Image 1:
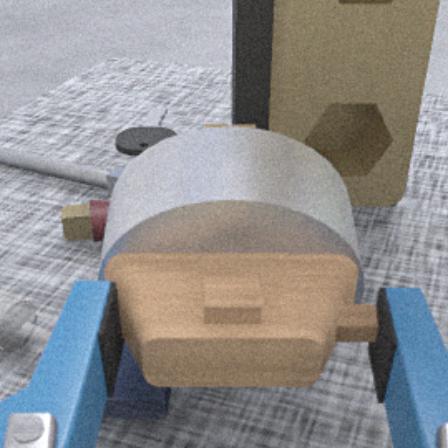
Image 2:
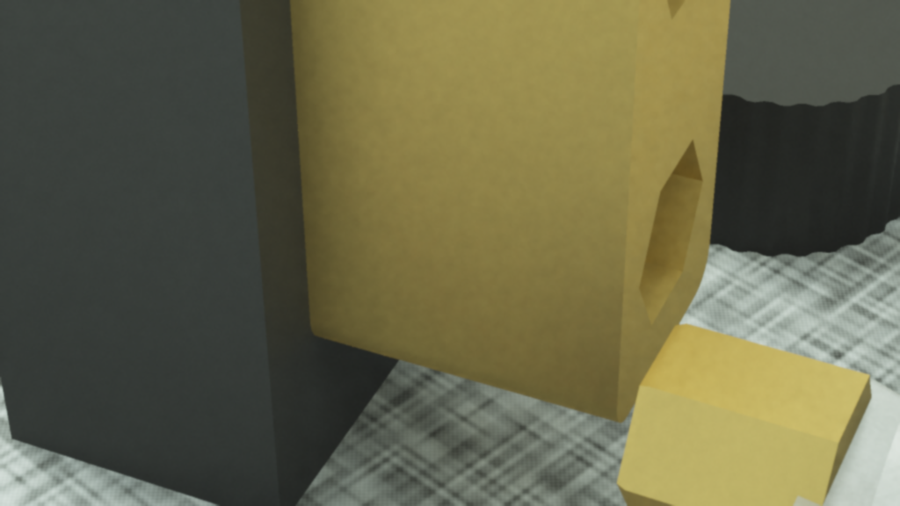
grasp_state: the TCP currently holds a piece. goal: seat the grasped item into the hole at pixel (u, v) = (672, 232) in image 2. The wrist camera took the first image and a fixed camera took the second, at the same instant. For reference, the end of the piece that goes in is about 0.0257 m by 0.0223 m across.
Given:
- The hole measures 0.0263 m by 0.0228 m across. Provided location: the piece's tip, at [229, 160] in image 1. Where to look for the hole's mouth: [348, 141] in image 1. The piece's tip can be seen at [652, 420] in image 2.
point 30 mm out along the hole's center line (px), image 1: [368, 187]
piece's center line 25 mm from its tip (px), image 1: [230, 202]
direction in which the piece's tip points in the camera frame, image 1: [-0.01, -0.59, 0.80]
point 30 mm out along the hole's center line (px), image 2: [888, 287]
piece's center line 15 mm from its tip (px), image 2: [769, 455]
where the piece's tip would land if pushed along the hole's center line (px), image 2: [578, 399]
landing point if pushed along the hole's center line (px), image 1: [228, 147]
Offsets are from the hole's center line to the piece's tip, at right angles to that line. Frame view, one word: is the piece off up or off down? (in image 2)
down
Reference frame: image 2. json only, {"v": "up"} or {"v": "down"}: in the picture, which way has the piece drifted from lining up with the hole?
{"v": "down"}
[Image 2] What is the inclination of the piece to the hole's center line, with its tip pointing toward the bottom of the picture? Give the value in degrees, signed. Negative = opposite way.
-1
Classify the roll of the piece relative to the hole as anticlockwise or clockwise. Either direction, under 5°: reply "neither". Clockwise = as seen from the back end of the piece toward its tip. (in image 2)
neither
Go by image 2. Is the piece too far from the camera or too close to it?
Too close to the camera, by 25 mm.
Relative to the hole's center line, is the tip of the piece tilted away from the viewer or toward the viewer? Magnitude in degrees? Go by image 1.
0°
